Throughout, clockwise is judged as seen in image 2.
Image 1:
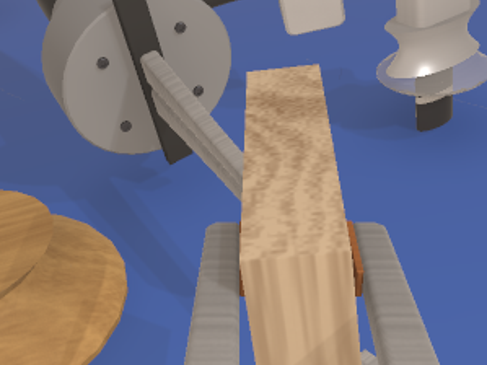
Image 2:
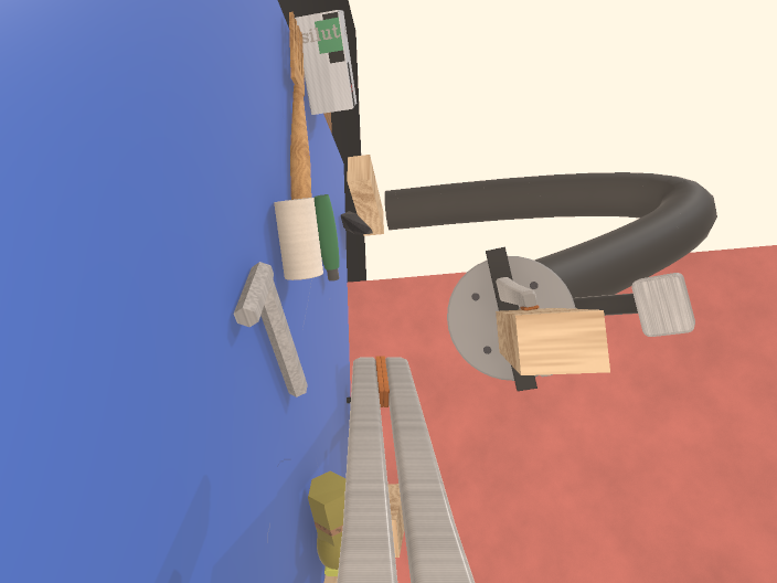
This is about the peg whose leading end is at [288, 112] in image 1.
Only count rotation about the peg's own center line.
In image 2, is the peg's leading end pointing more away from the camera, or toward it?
Toward
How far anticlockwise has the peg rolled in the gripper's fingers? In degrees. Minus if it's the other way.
-7
